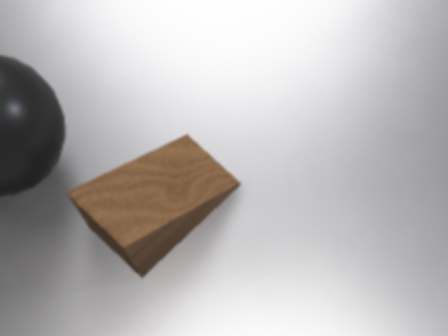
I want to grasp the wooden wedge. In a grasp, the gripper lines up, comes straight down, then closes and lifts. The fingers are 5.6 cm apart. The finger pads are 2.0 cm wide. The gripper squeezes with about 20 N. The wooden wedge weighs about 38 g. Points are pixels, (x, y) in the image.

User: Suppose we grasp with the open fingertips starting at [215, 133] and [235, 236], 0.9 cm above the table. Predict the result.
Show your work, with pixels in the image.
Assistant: Way in: clear.
The fingers overlap it by 0.7 cm from their tips.
They meet a corner or a slope.
That's too steep for friction to hold.
Answer: It slips out of the fingers as they lift.
